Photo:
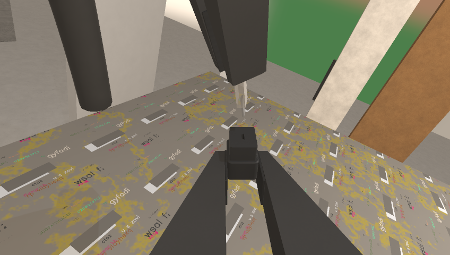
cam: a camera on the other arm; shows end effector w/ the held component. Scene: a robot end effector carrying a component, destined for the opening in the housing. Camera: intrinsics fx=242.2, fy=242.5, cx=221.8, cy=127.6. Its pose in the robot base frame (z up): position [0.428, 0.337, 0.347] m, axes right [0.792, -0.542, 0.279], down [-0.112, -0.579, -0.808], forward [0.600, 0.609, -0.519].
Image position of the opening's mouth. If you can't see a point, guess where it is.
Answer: (242, 136)

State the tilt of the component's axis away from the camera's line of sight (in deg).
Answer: 50.5

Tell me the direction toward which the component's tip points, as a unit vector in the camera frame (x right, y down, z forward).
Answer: [0.13, 0.73, 0.67]

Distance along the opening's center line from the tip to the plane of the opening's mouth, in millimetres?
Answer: 9.6 mm

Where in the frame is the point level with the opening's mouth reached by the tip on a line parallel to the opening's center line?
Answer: (242, 128)

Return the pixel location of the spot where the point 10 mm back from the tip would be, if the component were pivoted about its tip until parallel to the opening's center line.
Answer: (244, 99)

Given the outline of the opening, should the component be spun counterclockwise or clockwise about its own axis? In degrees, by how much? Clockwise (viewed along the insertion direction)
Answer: Can't tell exactly from this view: somewhere between 7.0 degrees clockwise and 36.0 degrees counterclockwise. A closer look or another angle would help.

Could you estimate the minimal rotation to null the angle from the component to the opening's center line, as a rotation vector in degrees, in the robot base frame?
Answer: [-1, 10, -1]

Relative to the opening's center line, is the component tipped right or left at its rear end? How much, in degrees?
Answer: 6.8 degrees left

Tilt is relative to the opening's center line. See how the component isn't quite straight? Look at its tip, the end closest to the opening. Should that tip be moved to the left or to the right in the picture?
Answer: Left

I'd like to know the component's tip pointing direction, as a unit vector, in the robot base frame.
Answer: [0.42, -0.09, -0.90]

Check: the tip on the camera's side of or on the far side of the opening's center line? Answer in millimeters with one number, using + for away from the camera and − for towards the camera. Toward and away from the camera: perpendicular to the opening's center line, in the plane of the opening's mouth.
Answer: 7.3

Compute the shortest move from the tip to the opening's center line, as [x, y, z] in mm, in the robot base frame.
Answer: [-4.3, -5.9, -0.5]

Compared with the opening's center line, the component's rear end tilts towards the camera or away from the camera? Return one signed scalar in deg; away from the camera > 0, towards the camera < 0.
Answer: -6.8

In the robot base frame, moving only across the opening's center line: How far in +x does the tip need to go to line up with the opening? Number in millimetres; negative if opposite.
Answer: -4.3

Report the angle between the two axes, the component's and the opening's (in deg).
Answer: 9.7
